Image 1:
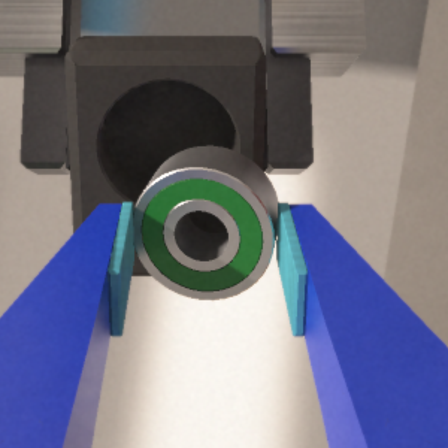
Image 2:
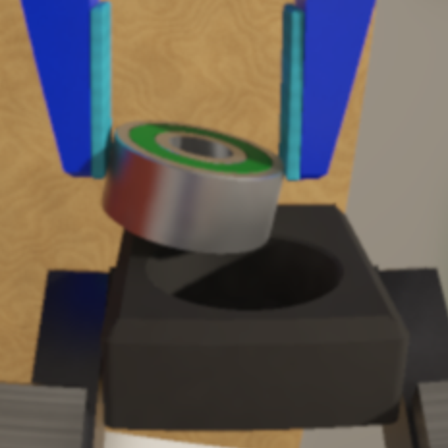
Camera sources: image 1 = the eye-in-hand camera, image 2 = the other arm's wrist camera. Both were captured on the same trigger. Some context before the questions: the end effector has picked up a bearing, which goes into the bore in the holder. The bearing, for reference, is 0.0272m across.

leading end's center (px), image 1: (212, 209)
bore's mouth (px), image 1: (168, 148)
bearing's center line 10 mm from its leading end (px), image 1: (203, 231)
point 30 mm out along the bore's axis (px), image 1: (162, 213)
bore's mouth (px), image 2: (244, 266)
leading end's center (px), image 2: (185, 216)
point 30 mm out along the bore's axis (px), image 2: (250, 66)
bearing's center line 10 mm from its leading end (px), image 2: (198, 158)
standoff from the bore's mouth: 3.6 mm
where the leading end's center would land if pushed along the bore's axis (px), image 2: (185, 237)
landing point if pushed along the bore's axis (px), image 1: (211, 202)

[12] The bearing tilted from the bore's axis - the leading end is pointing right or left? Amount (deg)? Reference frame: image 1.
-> right, 11.2°

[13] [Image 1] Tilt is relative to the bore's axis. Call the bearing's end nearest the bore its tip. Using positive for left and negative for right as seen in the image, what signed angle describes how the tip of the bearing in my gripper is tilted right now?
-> -11.2°

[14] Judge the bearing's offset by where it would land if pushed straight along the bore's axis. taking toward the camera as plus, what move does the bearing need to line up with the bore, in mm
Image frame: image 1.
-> +11.7 mm

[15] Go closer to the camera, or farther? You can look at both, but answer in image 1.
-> Closer.

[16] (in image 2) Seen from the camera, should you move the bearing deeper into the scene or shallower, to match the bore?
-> Shallower

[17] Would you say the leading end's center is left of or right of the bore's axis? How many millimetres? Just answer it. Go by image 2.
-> left, 9.2 mm

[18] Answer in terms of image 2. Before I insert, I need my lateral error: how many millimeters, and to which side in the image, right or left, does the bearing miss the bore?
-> 9.2 mm, left
